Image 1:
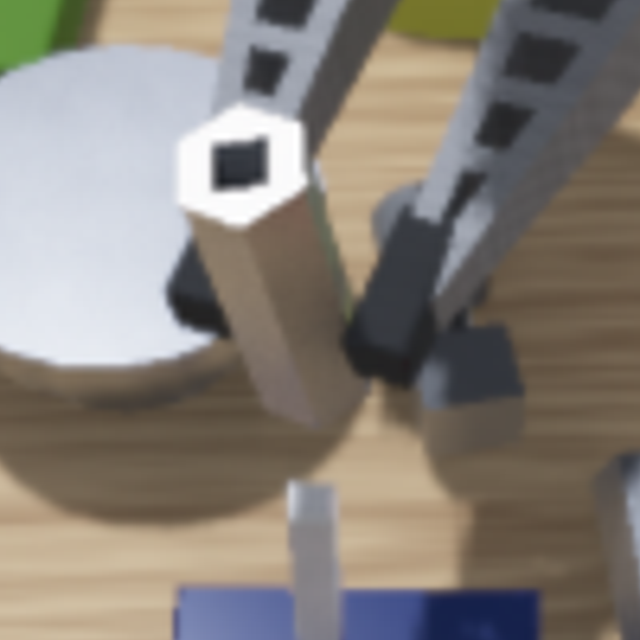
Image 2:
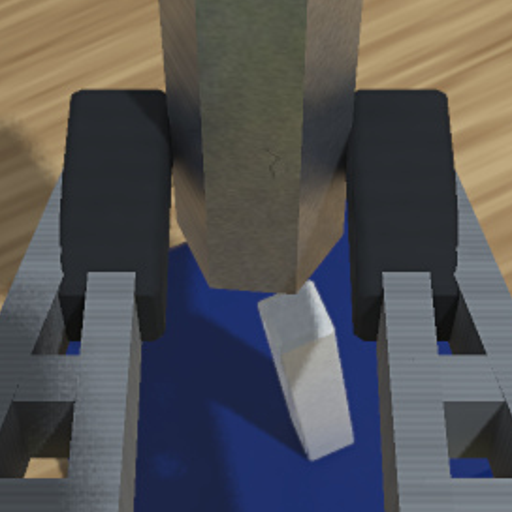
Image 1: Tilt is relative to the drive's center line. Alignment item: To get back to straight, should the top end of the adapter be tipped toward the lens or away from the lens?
The top end should be tipped 5° away from the lens.
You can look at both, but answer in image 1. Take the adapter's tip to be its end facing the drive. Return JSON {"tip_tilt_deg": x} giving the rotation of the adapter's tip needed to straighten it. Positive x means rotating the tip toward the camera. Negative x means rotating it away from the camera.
{"tip_tilt_deg": 5}
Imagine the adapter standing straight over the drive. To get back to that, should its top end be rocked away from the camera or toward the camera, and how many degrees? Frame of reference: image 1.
Away from the camera, 5 degrees.
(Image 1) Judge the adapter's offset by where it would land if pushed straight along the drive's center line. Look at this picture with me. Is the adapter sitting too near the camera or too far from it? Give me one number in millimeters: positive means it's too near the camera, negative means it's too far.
-0.7 mm
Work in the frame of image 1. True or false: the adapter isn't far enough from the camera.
False
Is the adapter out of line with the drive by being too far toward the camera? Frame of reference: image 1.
No
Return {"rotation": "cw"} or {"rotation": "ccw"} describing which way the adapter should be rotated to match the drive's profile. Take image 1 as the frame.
{"rotation": "cw"}
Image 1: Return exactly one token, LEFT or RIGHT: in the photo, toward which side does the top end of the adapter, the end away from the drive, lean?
LEFT
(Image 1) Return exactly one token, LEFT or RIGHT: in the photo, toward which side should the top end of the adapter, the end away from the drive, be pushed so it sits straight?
RIGHT
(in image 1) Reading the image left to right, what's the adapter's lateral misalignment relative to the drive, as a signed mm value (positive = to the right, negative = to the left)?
+1.5 mm
